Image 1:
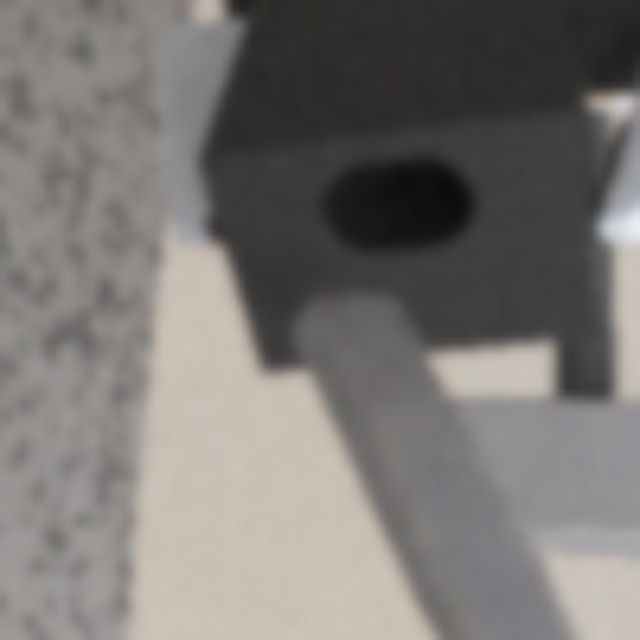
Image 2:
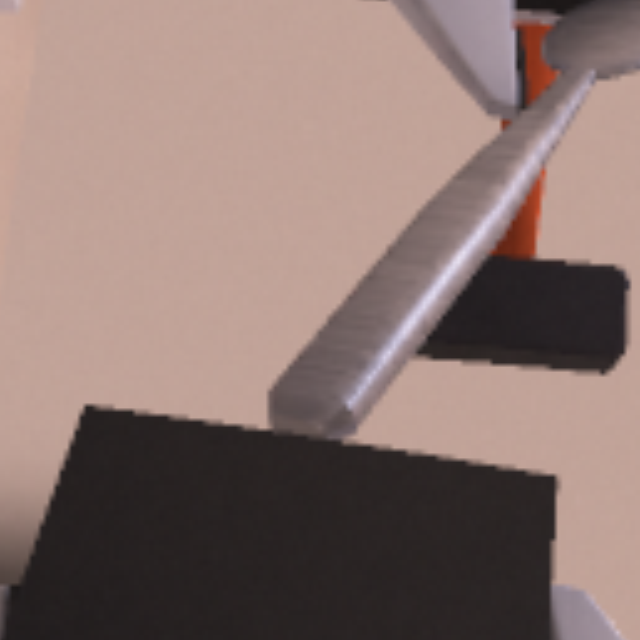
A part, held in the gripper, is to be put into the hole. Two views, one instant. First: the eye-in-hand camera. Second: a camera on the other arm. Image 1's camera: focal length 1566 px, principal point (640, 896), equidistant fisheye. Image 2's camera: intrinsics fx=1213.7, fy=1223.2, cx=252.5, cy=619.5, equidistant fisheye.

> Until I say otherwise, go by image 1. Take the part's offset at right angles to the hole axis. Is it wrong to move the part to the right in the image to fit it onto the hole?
No

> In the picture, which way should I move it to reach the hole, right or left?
right

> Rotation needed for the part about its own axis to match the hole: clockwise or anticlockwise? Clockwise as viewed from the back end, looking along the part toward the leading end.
Anticlockwise

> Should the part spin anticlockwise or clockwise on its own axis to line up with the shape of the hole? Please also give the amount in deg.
18 degrees anticlockwise

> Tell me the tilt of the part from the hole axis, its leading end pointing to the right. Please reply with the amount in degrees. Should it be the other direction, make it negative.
-20

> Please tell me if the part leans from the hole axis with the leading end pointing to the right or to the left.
Left

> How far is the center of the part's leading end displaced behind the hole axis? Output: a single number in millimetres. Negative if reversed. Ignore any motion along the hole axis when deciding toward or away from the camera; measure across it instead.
+2

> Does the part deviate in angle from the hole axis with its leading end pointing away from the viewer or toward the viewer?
Away

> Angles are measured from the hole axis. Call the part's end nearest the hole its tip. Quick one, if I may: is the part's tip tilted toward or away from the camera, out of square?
Away

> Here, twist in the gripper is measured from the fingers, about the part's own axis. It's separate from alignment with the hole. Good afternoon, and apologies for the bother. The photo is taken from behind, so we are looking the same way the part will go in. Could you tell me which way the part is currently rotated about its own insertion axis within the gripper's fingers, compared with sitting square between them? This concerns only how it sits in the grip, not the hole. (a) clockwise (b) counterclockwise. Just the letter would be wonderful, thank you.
a
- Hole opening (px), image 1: (397, 206)
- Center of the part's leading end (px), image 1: (339, 309)
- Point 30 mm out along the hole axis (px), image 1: (379, 345)
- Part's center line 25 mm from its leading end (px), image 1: (400, 427)
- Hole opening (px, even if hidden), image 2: (309, 578)
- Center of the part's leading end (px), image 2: (295, 431)
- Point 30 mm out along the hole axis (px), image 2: (346, 391)
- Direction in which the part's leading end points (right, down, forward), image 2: [-0.53, 0.72, -0.45]
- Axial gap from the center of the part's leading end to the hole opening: 22 mm
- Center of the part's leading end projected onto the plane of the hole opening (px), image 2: (264, 571)
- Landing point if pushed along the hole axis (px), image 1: (356, 211)

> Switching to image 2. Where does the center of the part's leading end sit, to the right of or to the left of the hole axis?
Left

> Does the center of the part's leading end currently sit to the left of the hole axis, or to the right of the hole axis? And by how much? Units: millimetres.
5 mm left

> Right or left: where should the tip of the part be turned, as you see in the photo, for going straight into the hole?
right

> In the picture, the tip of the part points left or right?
left
